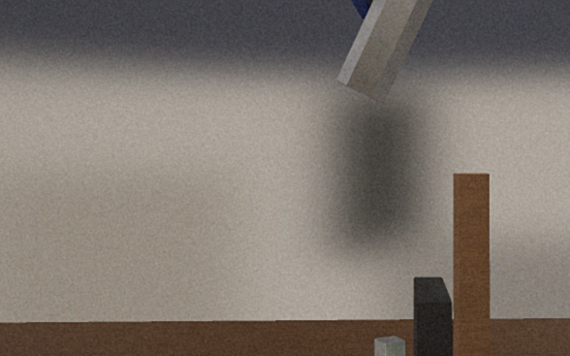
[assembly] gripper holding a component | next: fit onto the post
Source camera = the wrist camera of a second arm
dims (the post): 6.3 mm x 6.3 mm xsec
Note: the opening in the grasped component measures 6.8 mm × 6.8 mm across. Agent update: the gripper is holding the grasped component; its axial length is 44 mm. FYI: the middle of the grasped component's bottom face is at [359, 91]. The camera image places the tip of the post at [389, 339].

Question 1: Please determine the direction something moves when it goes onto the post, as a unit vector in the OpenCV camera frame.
[0.00, 1.00, -0.03]
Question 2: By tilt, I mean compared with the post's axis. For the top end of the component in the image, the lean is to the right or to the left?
right
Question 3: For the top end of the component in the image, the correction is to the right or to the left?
left
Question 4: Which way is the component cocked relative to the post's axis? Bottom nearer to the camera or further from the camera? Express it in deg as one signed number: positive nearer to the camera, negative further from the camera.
-9
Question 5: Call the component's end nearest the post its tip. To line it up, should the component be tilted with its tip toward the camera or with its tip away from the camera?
Tilt it 9° with its tip toward the camera.
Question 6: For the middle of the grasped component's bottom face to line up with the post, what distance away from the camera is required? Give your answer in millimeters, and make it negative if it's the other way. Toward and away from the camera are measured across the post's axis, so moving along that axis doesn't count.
-1.3
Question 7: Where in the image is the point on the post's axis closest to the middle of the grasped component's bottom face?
[389, 91]
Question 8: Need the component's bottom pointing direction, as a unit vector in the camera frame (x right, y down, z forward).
[-0.43, 0.90, 0.09]
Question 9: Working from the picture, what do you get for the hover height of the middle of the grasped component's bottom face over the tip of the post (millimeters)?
67.5 mm
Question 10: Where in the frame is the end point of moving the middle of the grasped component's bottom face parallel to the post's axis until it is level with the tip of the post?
[359, 339]
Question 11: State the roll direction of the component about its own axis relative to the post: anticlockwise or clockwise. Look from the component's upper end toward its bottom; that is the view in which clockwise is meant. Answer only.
Anticlockwise
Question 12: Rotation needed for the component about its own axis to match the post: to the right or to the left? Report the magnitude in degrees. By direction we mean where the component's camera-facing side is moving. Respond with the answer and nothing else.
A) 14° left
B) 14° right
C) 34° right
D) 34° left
D
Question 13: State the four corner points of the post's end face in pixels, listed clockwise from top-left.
[374, 338], [395, 336], [405, 340], [384, 343]
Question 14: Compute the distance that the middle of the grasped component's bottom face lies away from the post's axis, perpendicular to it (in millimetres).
8.3 mm
